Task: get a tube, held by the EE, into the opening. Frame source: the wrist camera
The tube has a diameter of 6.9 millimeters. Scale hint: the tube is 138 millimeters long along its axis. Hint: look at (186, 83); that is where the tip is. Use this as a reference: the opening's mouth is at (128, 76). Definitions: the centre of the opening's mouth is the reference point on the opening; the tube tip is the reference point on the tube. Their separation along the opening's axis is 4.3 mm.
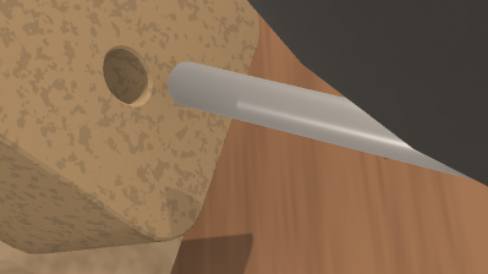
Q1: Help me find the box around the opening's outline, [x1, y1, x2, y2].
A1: [105, 48, 150, 103]

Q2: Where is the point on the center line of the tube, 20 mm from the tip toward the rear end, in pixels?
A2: (284, 107)

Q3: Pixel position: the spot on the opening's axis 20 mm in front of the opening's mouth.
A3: (235, 56)

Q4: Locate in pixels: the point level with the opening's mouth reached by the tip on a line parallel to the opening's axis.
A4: (165, 87)

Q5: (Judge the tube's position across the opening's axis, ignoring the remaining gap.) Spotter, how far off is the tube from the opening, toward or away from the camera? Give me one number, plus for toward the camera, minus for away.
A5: -6.5 mm

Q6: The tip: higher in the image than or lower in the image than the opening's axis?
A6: Lower

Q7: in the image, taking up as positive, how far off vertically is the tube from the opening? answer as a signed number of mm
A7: -2.6 mm

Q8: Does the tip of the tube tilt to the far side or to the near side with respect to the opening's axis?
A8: Far side

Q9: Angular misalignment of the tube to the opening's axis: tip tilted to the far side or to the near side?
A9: Far side

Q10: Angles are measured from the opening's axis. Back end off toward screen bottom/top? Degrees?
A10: Toward screen bottom, 17°

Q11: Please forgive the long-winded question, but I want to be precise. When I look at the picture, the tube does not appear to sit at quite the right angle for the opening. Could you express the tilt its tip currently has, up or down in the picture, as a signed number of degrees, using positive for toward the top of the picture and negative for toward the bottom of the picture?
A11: +17°
